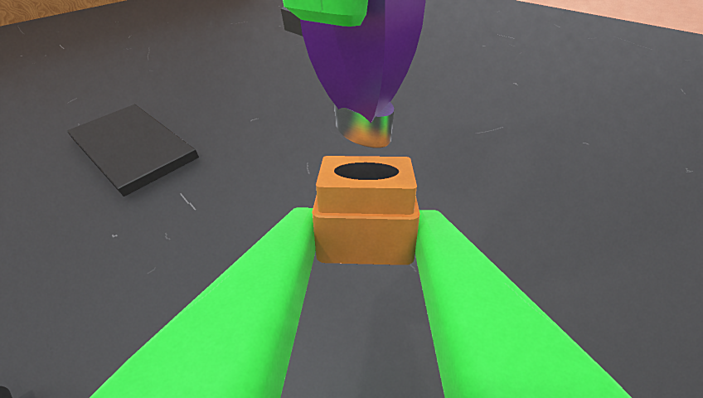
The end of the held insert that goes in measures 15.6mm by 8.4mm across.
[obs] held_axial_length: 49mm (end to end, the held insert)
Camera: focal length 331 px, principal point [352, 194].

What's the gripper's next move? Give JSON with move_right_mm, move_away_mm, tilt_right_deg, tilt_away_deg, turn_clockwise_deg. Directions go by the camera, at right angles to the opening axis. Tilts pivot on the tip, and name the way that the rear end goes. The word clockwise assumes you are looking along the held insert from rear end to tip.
{"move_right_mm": 1.0, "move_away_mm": -1.3, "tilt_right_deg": 1, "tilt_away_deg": 20, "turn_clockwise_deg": -33}

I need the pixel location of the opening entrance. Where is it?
[366, 170]

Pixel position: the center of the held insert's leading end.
[362, 133]

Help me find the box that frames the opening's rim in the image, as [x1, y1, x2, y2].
[334, 162, 398, 180]

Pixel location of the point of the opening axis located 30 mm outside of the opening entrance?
[368, 47]

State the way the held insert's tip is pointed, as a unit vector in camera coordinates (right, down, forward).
[0.03, 0.61, 0.79]

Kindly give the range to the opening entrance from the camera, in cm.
8.7 cm

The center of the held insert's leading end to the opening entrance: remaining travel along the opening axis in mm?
9.9 mm

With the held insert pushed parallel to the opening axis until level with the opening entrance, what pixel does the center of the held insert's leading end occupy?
[362, 168]

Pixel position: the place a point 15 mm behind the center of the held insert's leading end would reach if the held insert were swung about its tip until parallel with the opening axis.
[363, 70]

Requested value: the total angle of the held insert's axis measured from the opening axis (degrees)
20.3°
